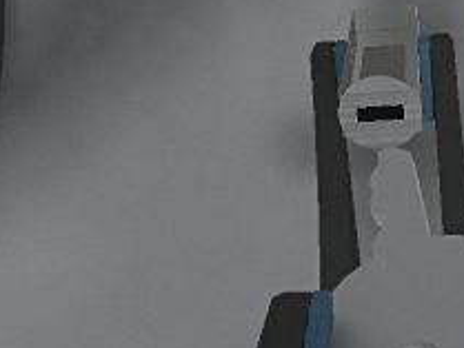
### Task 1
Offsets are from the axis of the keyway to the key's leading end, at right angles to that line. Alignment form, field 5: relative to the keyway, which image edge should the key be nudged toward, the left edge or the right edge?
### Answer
Left edge
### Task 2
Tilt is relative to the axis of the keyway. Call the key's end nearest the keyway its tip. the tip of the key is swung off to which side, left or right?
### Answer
left
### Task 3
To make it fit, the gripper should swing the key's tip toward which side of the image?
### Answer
Right
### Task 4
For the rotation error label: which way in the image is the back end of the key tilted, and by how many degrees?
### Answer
Right, 6°
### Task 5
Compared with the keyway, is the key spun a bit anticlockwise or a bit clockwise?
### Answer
anticlockwise
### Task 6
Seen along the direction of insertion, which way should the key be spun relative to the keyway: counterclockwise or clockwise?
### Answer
It should be spun clockwise.
